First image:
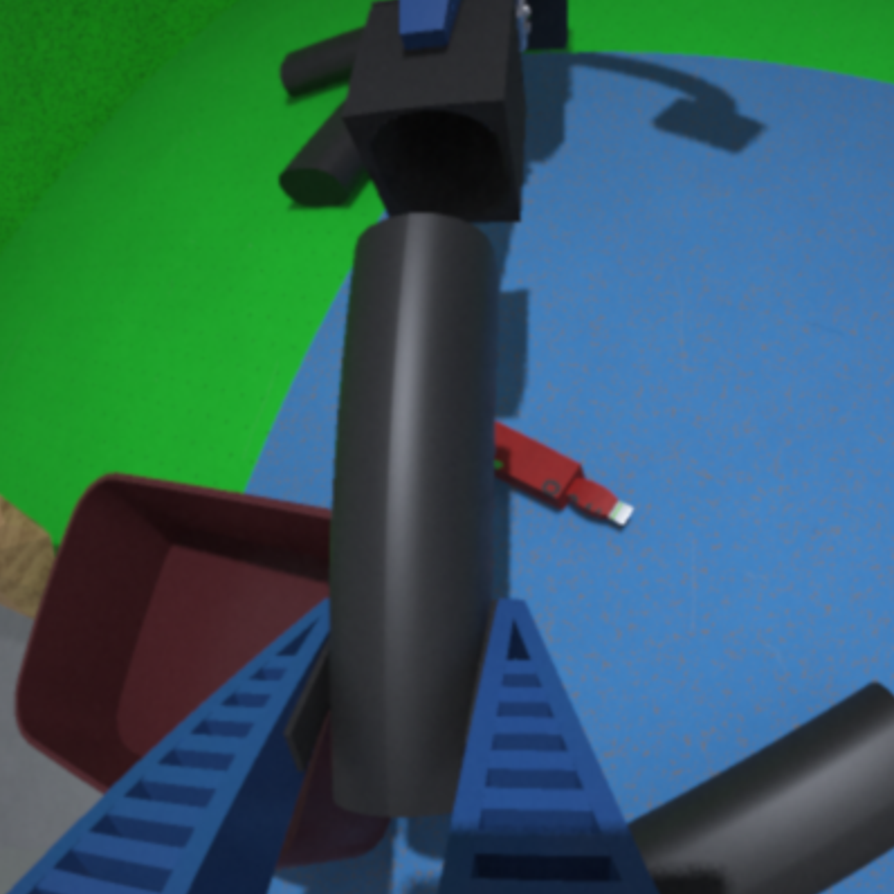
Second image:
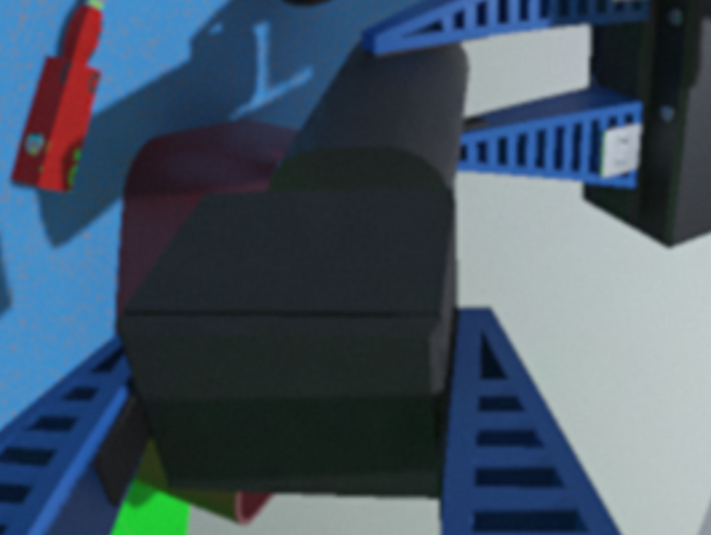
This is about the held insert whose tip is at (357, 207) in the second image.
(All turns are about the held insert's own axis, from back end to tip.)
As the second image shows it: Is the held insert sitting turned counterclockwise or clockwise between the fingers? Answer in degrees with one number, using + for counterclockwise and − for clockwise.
0
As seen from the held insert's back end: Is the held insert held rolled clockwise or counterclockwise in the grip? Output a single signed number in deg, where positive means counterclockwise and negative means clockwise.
0
